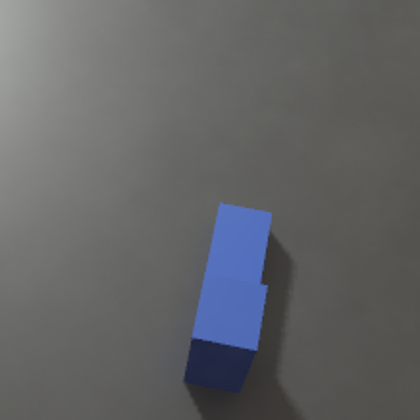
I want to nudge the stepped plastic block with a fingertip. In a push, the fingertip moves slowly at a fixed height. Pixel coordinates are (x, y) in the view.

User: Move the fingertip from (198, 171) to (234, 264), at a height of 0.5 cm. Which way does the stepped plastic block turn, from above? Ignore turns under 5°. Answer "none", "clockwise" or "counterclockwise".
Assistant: clockwise

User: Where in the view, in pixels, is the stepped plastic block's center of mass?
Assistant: (227, 310)

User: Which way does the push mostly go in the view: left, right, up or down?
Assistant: down
